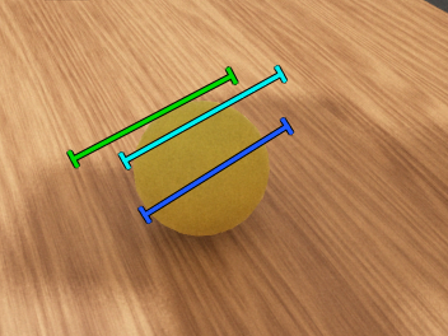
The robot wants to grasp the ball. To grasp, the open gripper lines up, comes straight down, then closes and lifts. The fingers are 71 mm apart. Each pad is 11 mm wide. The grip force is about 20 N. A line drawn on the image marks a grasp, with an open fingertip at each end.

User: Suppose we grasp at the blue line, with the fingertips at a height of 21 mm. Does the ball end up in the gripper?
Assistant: Yes.
